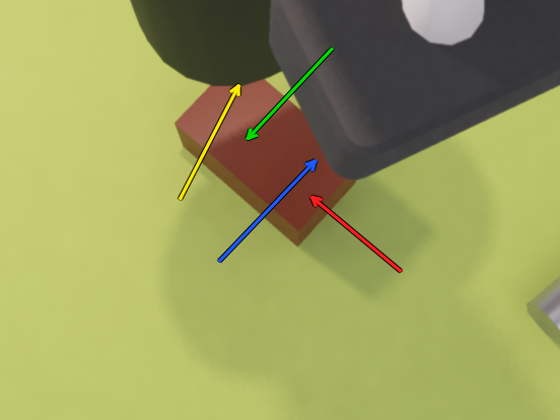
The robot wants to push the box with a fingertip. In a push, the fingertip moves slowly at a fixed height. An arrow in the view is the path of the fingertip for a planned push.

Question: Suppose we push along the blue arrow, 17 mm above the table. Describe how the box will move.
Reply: It slides, and turns counterclockwise by about 55° (seen from above).
